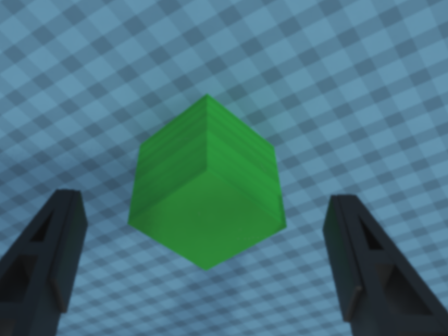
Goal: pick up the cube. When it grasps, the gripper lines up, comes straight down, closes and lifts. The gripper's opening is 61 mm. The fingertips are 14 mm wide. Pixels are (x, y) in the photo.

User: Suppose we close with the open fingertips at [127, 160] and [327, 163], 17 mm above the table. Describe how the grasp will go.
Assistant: It slips out as the fingers close.
